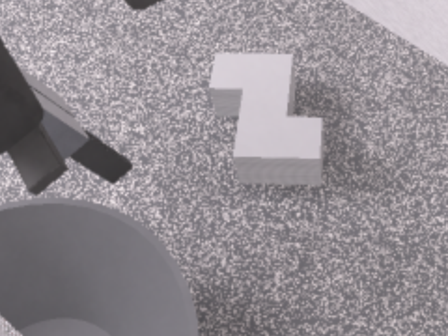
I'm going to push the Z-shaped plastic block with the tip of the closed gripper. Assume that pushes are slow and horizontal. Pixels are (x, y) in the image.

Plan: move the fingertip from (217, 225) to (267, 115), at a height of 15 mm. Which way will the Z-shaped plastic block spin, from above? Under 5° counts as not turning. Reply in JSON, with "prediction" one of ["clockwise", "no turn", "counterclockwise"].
{"prediction": "no turn"}
